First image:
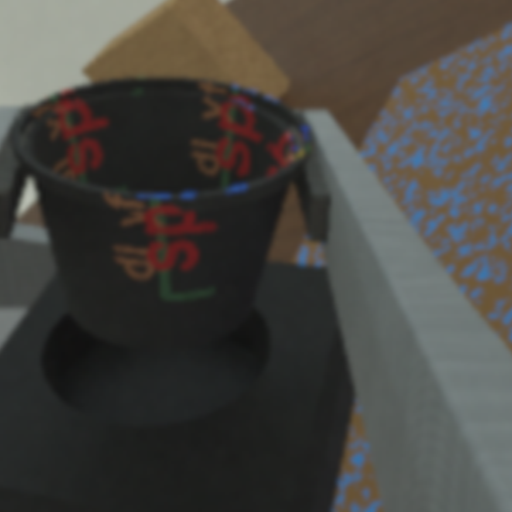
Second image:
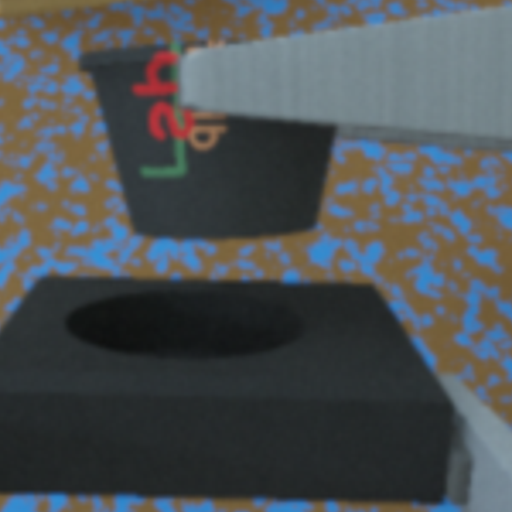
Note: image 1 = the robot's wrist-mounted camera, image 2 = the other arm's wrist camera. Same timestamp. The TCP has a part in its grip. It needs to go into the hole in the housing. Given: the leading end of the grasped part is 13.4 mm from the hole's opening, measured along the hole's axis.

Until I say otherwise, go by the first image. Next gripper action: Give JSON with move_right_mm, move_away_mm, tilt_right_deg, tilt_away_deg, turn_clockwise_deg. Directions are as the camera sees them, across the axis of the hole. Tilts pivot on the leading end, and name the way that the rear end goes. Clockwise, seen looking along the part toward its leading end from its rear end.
{"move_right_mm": -1.2, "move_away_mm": 6.4, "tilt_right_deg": -6, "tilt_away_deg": -1, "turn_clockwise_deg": 0}
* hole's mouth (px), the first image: (156, 343)
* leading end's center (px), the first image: (159, 292)
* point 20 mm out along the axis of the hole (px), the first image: (145, 230)
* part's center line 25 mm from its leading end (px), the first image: (162, 133)
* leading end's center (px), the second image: (224, 228)
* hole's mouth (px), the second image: (185, 321)
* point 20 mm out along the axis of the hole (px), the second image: (188, 188)
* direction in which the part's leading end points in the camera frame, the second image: [0.03, 0.99, 0.15]
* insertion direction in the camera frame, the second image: [-0.02, 0.97, 0.23]
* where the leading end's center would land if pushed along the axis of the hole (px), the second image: (222, 315)
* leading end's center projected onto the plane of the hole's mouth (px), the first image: (166, 369)
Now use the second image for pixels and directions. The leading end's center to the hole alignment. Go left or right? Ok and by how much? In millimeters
left, 5.5 mm
